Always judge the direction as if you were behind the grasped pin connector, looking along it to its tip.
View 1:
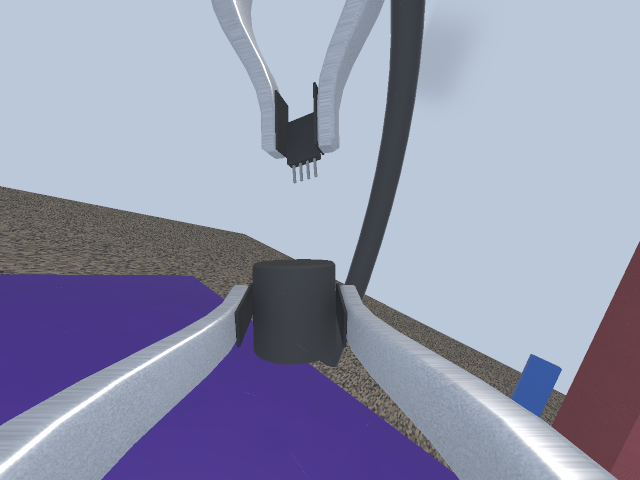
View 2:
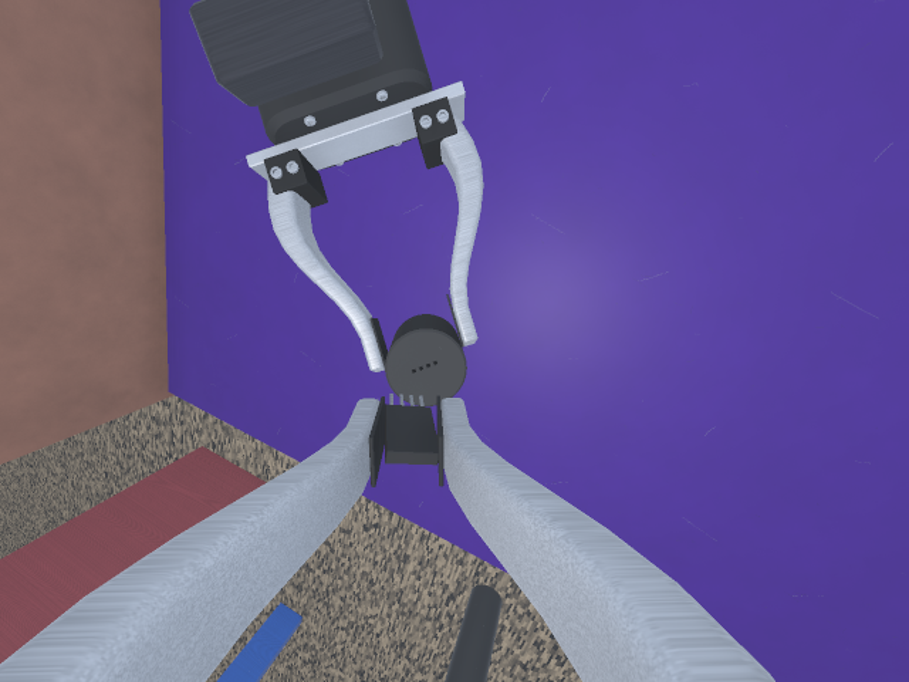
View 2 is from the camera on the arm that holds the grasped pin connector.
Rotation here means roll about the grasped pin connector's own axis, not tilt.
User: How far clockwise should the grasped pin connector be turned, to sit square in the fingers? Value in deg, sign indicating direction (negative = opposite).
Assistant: -10
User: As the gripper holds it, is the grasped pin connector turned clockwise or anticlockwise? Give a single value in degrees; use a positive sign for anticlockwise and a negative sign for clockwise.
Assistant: -10
